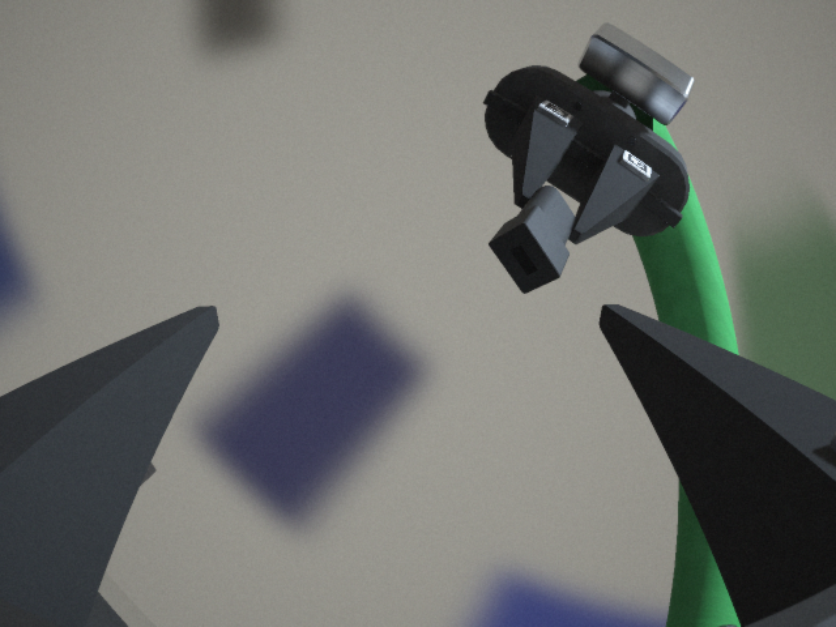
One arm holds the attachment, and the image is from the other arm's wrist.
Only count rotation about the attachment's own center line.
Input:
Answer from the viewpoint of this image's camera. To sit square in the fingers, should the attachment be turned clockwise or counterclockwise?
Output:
Counterclockwise

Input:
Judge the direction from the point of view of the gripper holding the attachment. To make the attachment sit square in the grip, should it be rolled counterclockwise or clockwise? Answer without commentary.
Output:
Clockwise

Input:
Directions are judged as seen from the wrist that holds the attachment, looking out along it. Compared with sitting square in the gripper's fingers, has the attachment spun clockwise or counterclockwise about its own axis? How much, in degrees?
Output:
Counterclockwise, 25°

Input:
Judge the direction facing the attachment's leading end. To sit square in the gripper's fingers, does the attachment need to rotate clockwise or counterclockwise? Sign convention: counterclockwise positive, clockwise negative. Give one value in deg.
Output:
25
